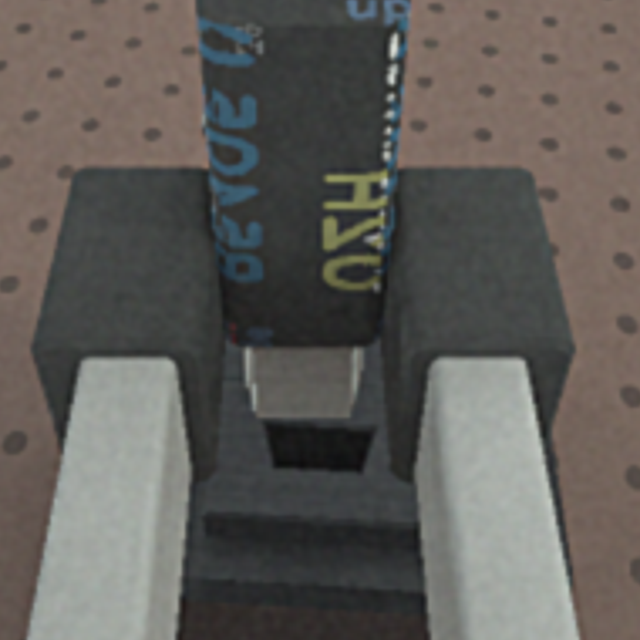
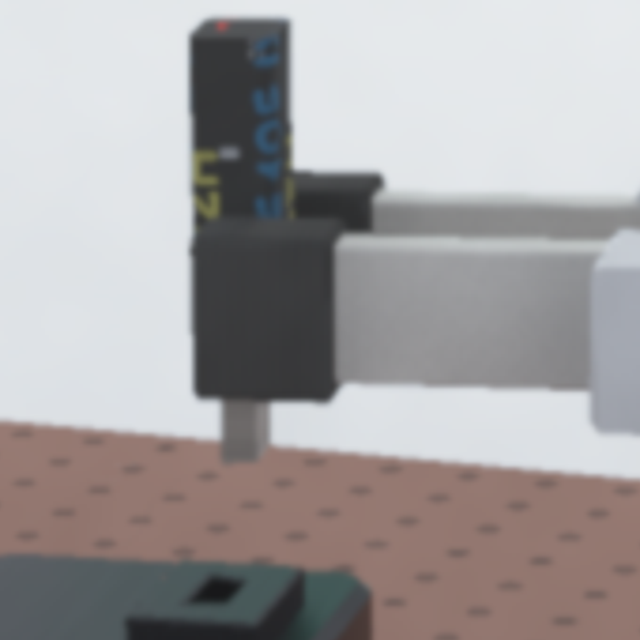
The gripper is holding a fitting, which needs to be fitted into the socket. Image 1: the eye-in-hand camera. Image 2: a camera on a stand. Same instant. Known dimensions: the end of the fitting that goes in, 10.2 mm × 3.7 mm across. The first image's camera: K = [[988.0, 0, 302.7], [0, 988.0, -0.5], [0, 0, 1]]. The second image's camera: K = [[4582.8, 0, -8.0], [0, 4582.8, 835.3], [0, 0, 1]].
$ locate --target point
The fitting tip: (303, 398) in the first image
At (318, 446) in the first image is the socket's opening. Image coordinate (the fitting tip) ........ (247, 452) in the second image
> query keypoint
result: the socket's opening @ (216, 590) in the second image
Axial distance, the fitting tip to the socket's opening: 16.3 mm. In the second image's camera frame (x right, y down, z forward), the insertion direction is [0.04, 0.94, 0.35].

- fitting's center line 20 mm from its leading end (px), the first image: (303, 255)
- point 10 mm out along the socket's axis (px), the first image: (319, 393)
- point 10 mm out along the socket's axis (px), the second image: (214, 502)
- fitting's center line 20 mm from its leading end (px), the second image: (244, 272)
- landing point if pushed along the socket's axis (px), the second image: (250, 596)
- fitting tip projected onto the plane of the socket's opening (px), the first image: (303, 488)
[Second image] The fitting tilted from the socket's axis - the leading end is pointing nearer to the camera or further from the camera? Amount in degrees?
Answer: 0°
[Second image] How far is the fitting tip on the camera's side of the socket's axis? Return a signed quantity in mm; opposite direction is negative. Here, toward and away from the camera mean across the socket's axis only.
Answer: 2.4
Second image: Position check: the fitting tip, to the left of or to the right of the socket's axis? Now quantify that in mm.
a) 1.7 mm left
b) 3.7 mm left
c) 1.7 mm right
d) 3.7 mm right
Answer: d
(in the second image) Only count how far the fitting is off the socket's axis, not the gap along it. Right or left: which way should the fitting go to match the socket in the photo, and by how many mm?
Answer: Left, 3.7 mm
